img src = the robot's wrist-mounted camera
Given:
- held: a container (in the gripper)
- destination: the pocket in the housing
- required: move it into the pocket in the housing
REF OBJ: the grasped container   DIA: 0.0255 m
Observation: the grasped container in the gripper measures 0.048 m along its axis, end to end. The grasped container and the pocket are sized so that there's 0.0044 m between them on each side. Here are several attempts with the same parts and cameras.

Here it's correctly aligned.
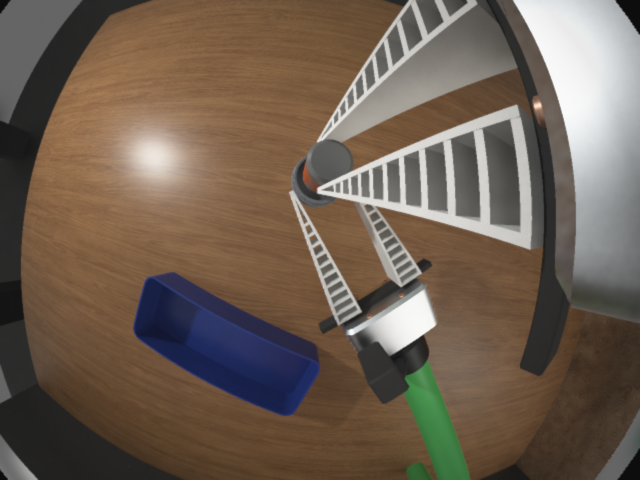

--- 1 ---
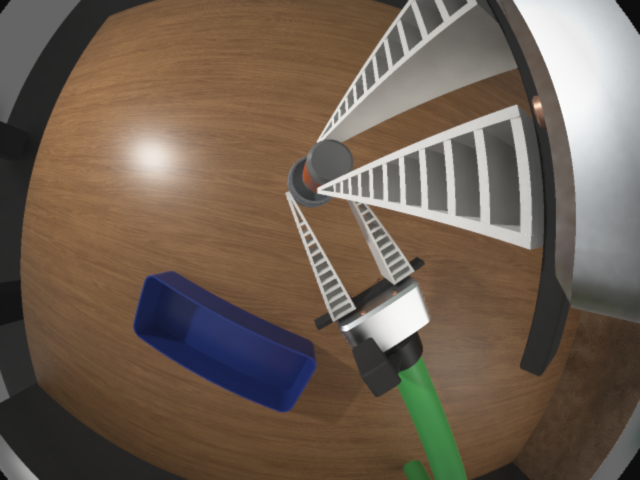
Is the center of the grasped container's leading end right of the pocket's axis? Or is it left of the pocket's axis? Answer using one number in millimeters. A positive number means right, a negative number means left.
3
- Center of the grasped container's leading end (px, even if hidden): (319, 177)
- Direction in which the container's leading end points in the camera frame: [-0.10, -0.08, 0.99]

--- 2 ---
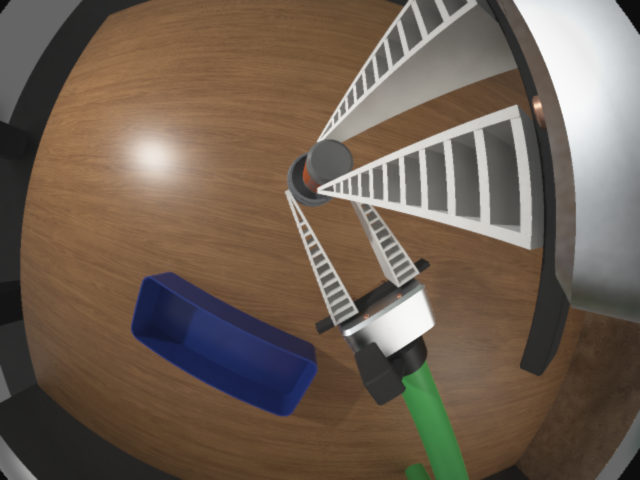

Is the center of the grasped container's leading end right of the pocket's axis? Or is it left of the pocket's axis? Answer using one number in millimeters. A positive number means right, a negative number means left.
3
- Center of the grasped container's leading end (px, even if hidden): (320, 177)
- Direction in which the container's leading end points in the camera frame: [-0.09, -0.07, 0.99]

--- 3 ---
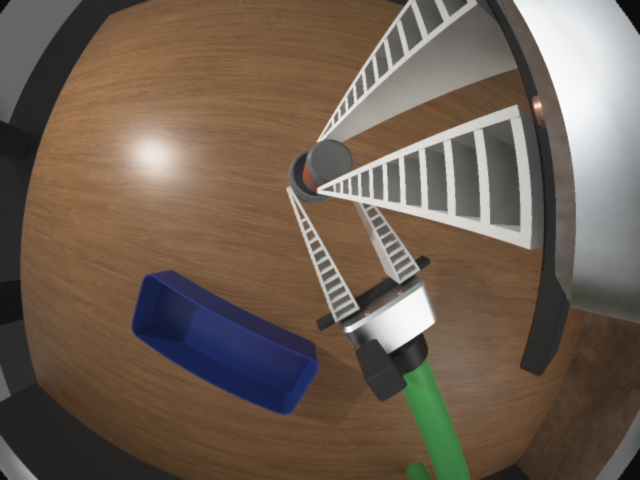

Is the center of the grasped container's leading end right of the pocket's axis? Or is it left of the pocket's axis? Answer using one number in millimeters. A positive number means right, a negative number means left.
2
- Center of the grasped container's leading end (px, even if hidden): (320, 176)
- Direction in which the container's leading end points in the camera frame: [-0.09, -0.08, 0.99]

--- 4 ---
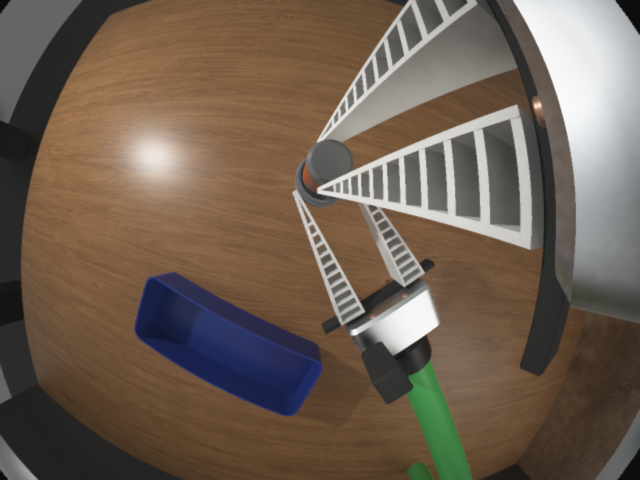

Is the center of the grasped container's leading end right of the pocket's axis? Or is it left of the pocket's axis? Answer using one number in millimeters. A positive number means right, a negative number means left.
-3
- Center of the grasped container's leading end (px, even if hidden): (320, 176)
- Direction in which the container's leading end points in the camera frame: [-0.09, -0.08, 0.99]

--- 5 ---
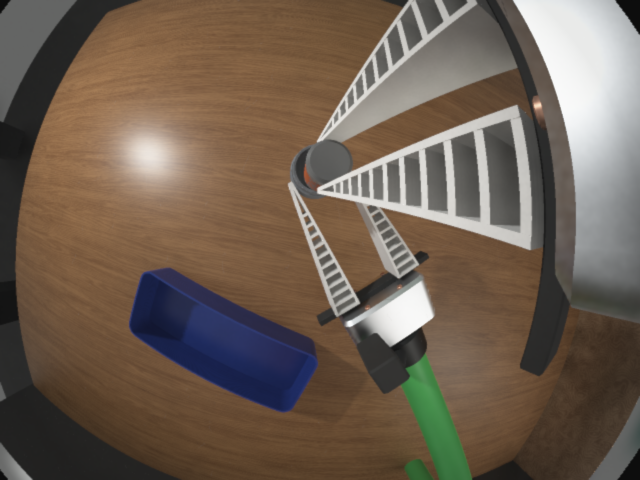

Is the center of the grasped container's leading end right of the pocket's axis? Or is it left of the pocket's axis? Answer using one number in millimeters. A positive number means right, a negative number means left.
2
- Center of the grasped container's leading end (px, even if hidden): (321, 175)
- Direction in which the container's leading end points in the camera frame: [-0.06, -0.10, 0.99]

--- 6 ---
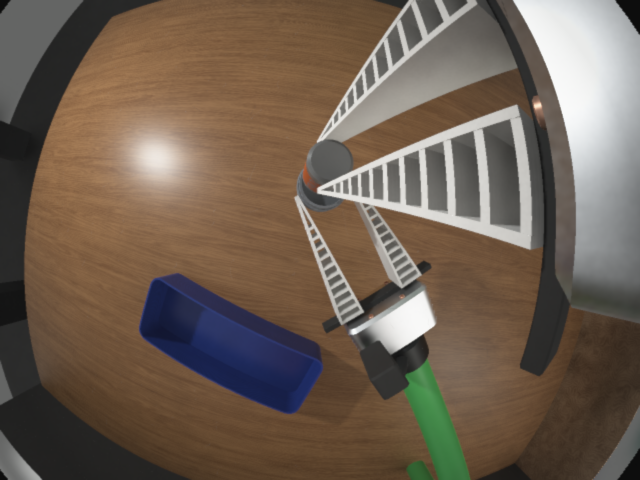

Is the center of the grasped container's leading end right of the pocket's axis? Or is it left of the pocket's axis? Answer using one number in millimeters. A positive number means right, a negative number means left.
-4
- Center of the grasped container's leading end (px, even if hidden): (320, 176)
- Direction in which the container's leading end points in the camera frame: [-0.09, -0.08, 0.99]

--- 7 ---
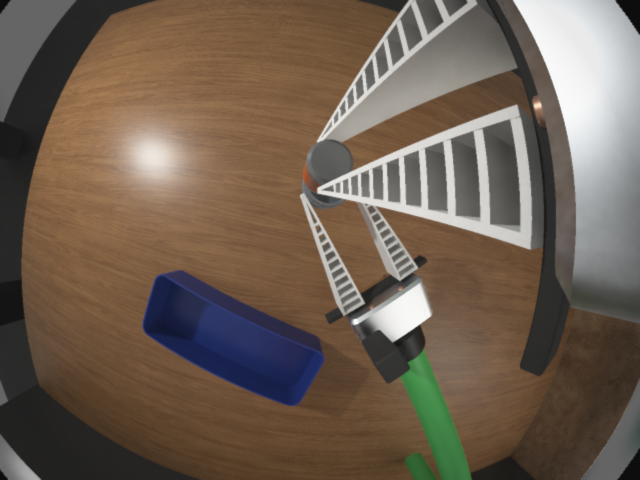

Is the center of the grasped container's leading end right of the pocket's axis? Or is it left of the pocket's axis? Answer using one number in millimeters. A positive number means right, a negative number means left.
-11
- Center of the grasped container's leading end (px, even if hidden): (320, 176)
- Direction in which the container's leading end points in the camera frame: [-0.09, -0.08, 0.99]
